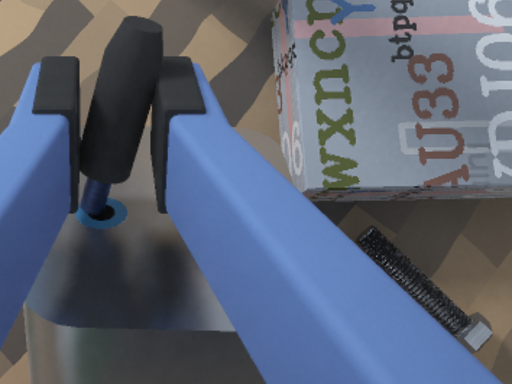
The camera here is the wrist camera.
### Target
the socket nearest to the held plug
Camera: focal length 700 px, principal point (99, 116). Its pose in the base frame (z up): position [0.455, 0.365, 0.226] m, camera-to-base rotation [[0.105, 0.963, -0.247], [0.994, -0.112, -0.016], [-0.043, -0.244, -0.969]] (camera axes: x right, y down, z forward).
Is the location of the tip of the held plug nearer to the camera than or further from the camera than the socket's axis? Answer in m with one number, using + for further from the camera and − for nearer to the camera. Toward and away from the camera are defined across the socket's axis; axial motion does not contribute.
0.000
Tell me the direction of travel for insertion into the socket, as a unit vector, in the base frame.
[0.73, -0.09, -0.68]
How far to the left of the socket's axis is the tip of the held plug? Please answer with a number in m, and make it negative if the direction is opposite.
0.002
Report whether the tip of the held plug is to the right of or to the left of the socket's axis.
Left
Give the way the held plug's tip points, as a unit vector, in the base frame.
[0.69, -0.33, -0.64]
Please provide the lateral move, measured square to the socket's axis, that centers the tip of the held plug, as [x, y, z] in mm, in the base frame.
[0.3, 2.2, 0.1]
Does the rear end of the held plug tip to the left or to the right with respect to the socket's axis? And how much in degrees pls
14° right
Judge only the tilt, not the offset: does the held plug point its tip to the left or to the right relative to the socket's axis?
Left
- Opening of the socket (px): (101, 212)
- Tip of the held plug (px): (91, 209)
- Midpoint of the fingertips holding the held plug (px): (115, 105)
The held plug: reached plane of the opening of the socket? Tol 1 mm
Yes
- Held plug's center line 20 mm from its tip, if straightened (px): (89, 129)
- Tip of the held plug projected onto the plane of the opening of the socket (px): (91, 212)
